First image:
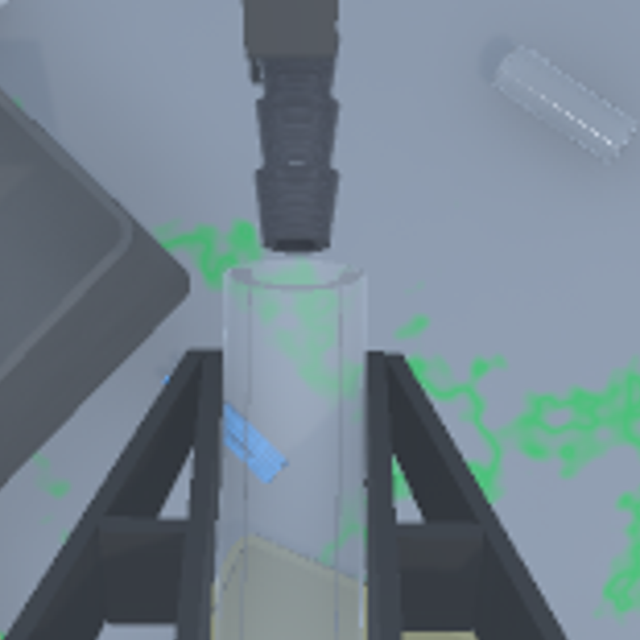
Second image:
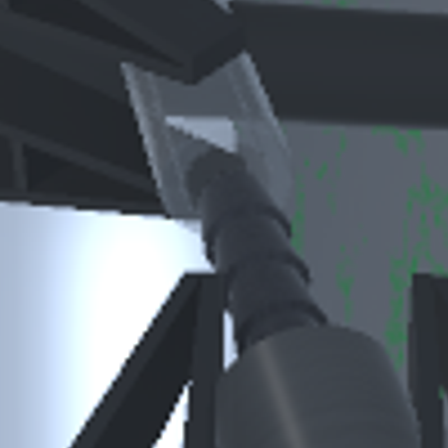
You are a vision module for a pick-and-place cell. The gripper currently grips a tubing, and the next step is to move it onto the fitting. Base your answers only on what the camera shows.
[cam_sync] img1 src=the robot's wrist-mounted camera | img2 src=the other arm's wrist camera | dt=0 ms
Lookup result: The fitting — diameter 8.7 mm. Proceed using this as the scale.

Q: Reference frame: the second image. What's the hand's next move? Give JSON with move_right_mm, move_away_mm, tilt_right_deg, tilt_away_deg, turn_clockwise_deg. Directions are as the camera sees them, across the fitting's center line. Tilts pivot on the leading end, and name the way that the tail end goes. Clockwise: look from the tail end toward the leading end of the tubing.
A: {"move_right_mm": 0.0, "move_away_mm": 0.0, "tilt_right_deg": 0, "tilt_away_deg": 0, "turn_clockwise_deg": 0}
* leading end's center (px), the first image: (295, 274)
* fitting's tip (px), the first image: (296, 244)
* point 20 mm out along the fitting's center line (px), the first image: (292, 446)
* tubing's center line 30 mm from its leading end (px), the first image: (290, 581)
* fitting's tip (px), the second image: (233, 199)
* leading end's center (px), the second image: (227, 182)
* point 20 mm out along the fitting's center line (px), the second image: (197, 96)
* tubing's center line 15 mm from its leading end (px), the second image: (200, 105)
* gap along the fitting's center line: 3.0 mm
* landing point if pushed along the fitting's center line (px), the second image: (233, 199)
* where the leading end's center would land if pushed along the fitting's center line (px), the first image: (296, 244)

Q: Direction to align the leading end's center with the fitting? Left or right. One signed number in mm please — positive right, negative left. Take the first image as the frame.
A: 0.0

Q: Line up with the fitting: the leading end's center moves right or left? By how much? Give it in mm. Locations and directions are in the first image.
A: 0.0 mm
